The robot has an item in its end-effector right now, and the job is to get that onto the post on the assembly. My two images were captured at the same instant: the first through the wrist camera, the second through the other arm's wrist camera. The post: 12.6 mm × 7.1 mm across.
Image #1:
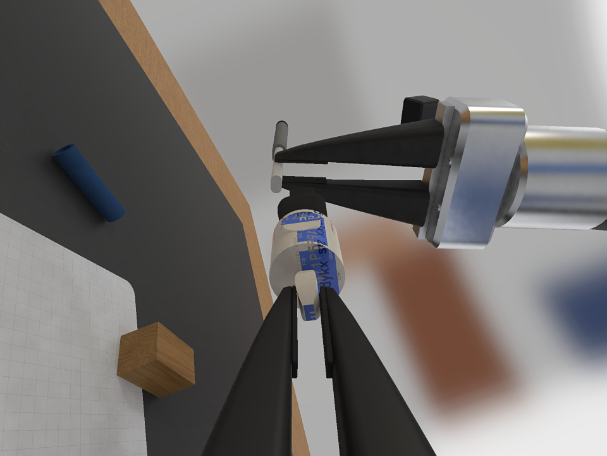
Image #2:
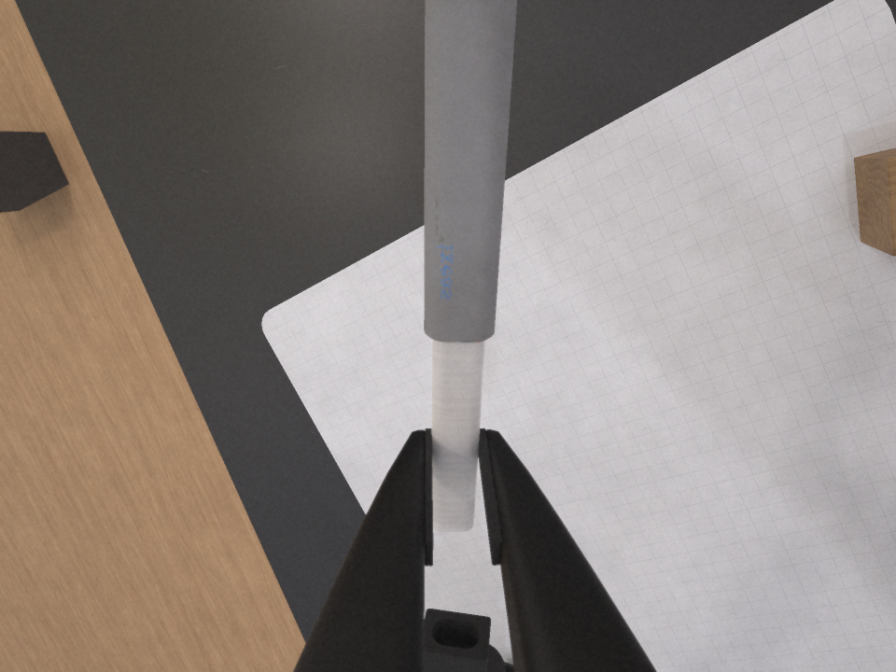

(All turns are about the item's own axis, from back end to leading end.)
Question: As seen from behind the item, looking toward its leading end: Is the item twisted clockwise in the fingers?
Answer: no

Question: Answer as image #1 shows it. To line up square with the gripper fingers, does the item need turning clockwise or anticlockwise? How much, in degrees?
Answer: 10.2° clockwise

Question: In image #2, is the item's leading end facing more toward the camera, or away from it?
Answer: toward

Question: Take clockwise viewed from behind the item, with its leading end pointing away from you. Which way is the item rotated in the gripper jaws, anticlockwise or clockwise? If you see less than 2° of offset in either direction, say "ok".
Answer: anticlockwise

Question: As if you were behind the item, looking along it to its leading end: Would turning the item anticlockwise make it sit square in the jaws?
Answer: no
